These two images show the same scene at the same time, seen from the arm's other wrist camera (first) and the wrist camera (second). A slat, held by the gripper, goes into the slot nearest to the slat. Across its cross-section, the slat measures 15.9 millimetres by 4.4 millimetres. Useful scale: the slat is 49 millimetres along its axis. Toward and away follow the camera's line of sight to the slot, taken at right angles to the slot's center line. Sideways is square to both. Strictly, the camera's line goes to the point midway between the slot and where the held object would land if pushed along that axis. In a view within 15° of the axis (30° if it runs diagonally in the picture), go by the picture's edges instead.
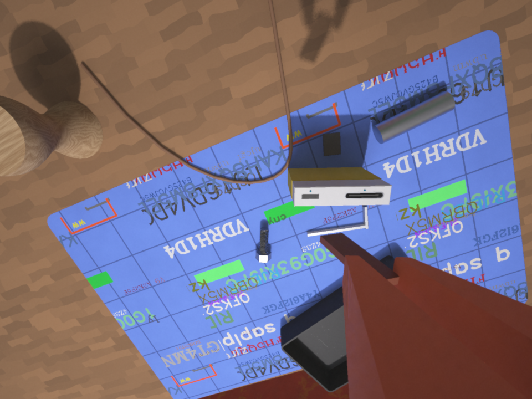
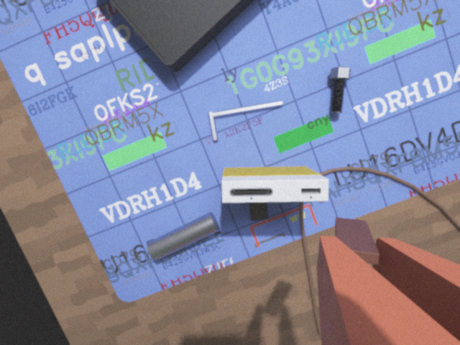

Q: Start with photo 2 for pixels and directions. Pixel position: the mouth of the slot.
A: (311, 191)
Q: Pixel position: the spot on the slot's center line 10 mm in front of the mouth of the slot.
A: (314, 193)
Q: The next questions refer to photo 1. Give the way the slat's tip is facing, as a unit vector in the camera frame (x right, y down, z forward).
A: [-0.30, -0.31, 0.90]
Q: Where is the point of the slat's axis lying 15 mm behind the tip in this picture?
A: (344, 248)
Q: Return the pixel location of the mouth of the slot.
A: (310, 196)
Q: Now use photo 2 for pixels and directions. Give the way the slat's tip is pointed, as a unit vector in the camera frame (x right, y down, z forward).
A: [0.33, -0.12, 0.94]
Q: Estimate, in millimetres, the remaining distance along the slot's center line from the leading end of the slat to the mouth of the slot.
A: Can't tell exactly at this size: roughly 73 to 100 mm. A closer look would settle it.
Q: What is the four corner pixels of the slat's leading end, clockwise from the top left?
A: (335, 217), (366, 220), (365, 228), (335, 224)
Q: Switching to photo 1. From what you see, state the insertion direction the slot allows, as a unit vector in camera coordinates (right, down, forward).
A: [0.01, -0.31, 0.95]
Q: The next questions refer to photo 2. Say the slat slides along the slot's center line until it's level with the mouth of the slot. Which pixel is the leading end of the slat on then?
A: (310, 190)
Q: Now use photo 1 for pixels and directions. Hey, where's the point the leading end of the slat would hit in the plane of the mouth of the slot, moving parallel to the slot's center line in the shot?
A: (310, 196)
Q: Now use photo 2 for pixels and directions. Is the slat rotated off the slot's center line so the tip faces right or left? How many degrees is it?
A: 18° right
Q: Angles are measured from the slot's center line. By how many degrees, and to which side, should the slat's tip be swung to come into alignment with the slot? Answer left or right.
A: 18 degrees, left
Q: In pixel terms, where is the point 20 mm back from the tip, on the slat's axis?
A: (352, 233)
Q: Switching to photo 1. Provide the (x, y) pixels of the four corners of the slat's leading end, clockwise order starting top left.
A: (320, 235), (341, 232), (341, 238), (319, 241)
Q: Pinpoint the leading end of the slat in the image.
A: (330, 237)
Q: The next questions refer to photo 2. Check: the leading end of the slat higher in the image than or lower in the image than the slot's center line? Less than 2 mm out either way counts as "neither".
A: neither
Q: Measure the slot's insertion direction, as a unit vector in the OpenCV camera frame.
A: [0.02, -0.15, 0.99]
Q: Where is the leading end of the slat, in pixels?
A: (350, 222)
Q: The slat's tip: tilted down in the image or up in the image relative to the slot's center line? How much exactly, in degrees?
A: 1° down
